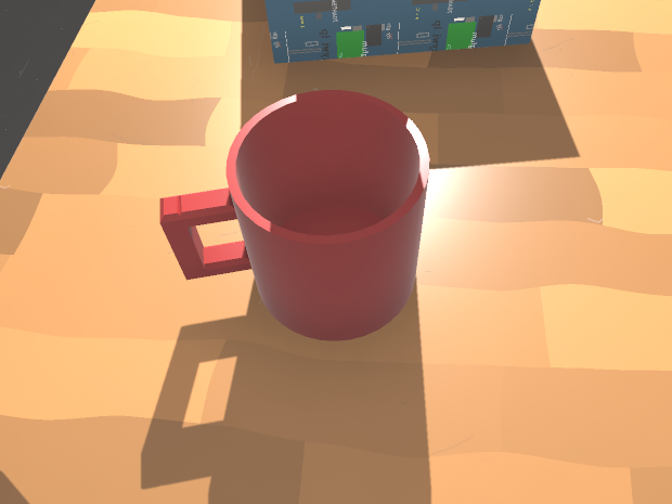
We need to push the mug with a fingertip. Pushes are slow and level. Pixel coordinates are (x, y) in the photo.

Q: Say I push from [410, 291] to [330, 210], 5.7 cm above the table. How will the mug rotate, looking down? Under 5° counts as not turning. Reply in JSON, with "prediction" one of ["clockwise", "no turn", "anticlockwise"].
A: {"prediction": "no turn"}
